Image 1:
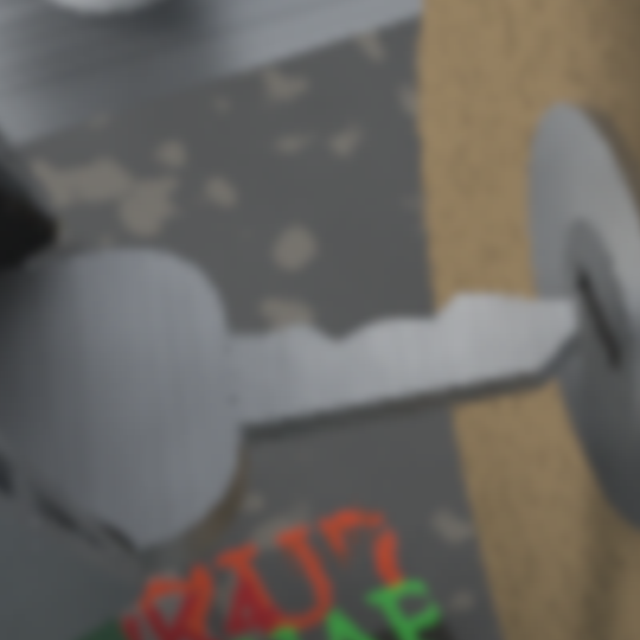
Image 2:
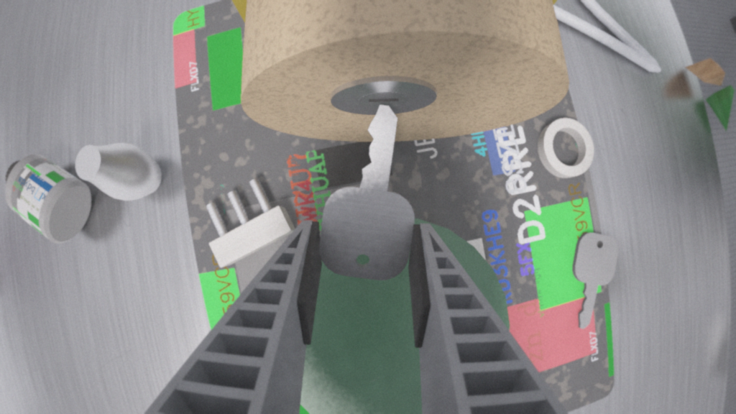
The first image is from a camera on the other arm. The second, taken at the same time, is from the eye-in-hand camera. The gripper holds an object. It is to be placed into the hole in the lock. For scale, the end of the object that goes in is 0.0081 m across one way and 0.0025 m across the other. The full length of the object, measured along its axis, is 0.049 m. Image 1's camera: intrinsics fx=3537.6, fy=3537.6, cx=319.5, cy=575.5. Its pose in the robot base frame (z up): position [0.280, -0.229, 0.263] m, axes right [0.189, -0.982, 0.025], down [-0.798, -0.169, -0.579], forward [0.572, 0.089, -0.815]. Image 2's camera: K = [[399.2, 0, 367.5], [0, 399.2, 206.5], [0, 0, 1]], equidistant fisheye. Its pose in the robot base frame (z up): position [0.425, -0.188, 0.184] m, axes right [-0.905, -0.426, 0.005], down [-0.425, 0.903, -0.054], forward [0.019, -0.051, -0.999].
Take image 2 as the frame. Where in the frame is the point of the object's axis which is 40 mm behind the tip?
(364, 245)
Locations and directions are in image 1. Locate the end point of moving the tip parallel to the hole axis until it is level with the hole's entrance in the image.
(599, 319)
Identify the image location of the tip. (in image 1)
(575, 324)
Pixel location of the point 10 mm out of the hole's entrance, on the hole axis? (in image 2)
(385, 134)
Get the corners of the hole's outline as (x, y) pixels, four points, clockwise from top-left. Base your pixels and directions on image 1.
(581, 260), (622, 351), (618, 377), (577, 286)
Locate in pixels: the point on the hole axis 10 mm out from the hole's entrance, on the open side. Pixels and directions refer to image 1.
(460, 349)
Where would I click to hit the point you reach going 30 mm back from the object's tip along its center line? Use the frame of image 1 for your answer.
(145, 406)
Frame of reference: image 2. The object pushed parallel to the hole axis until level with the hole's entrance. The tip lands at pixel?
(383, 100)
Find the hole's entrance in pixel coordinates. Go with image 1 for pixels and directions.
(599, 318)
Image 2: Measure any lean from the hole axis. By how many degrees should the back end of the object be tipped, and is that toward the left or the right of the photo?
11°, toward the right.
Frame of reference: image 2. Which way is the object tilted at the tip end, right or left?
Right
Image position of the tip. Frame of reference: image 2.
(384, 106)
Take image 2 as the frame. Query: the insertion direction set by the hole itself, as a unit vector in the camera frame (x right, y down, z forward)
[-0.04, -1.00, 0.05]
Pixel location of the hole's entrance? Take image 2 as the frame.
(383, 100)
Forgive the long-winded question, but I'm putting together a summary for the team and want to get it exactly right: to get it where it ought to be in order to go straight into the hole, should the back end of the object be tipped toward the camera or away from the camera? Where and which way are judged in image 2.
Toward
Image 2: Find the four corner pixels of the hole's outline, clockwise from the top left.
(368, 99), (399, 98), (398, 101), (368, 102)
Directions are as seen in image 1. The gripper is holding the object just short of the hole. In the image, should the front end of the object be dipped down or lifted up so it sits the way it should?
up
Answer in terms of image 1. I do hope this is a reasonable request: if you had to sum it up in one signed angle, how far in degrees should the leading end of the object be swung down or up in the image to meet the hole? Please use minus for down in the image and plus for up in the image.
+2°
